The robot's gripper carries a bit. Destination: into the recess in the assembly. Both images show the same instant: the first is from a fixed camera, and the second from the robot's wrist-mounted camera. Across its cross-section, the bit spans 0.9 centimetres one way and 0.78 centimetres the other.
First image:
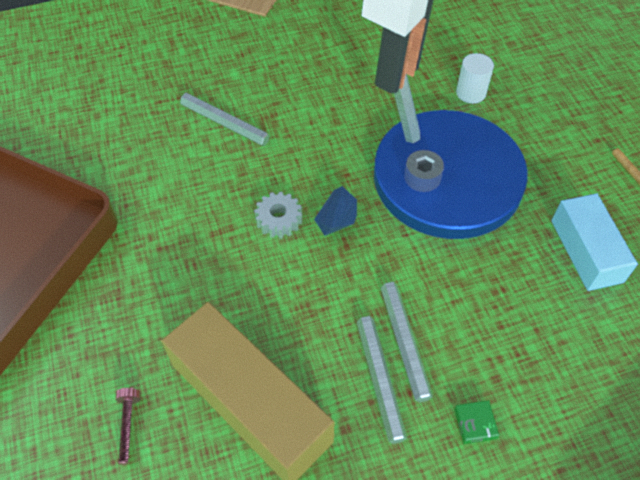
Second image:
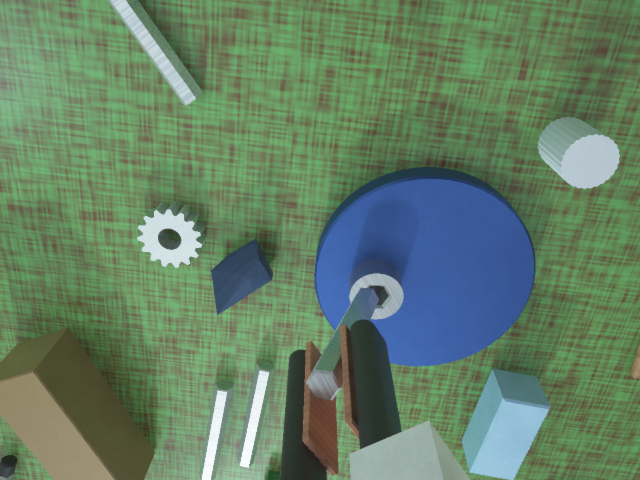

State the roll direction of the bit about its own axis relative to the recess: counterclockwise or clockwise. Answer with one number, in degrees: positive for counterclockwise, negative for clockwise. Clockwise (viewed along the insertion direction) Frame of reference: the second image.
2

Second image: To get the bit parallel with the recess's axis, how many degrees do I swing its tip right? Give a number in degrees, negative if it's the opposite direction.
-10

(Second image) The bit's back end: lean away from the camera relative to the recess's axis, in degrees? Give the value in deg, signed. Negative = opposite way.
-13

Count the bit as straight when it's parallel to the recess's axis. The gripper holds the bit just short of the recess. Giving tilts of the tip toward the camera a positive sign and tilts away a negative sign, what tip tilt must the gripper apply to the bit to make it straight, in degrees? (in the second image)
+13°

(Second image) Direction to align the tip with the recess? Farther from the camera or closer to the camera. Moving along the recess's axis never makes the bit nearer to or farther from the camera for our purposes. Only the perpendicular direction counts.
Farther
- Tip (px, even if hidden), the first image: (413, 137)
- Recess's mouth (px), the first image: (425, 164)
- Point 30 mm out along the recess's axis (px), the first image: (432, 128)
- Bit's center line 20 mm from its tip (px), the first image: (406, 111)
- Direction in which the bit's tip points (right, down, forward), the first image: [0.27, 0.61, 0.75]
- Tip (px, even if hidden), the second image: (366, 297)
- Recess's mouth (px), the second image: (376, 296)
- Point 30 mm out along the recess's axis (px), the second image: (380, 343)
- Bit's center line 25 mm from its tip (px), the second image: (353, 324)
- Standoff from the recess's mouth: 15.4 mm
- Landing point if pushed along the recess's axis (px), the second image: (365, 276)
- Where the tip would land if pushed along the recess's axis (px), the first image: (410, 155)
